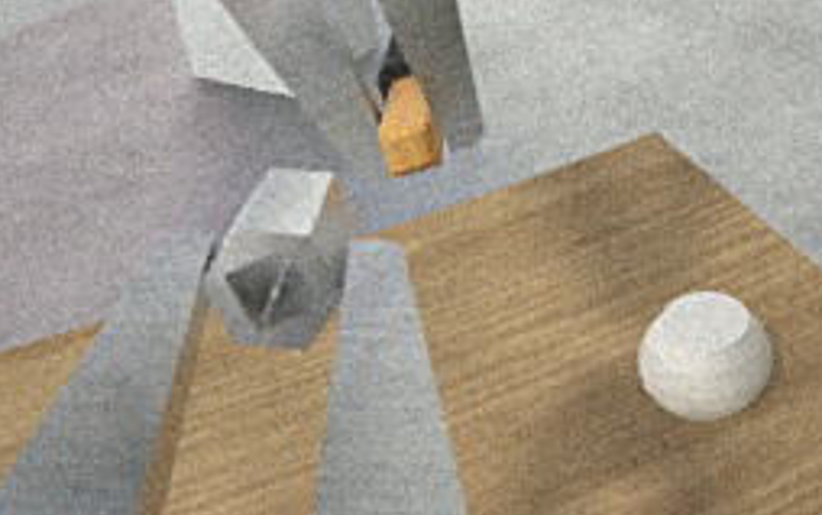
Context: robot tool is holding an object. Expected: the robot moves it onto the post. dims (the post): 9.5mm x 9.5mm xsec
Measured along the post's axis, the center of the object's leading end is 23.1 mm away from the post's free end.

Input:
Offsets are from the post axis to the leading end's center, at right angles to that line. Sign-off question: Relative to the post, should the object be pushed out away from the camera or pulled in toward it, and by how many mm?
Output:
In toward the camera, 9.2 mm
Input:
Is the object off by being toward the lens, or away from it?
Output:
Away from the lens, 9.2 mm.
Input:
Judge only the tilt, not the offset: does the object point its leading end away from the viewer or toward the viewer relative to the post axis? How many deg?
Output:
Away, 1°
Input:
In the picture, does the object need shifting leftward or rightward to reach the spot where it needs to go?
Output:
It needs shifting rightward.
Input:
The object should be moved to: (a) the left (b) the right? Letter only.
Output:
b
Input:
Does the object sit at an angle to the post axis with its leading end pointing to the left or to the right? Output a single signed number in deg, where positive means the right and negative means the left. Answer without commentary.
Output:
1
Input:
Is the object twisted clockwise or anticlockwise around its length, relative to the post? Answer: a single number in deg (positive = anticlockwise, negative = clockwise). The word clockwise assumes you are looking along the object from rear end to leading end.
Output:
8
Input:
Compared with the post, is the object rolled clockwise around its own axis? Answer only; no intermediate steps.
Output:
No
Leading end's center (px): [300, 221]
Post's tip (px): [409, 151]
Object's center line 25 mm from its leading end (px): [274, 283]
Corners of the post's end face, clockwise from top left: [382, 137], [423, 125], [437, 164], [396, 177]
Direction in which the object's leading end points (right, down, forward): [-0.01, -0.15, 0.99]
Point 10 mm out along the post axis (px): [406, 169]
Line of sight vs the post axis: 18°
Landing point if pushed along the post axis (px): [318, 175]
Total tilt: 1°
